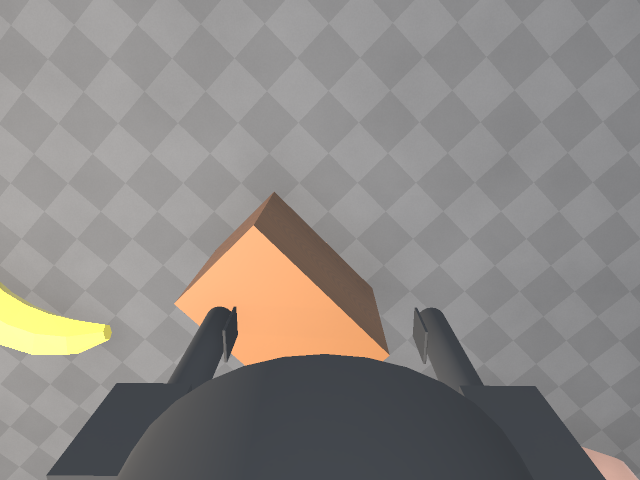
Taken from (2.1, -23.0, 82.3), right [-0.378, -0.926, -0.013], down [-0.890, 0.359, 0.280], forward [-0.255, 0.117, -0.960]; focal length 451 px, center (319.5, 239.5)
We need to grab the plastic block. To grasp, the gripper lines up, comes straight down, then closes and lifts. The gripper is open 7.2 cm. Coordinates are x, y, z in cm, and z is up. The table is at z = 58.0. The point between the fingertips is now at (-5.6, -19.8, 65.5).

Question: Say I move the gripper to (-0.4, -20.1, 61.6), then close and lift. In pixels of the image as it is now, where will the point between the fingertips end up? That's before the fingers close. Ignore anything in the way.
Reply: (289, 184)

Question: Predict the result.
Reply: The fingers miss it, and close on air.

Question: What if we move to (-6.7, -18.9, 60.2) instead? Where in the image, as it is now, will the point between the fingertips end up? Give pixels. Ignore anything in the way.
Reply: (317, 297)

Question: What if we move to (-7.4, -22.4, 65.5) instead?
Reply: (399, 336)

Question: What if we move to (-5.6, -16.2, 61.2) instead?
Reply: (259, 306)

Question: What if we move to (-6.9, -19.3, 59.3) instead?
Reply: (325, 292)
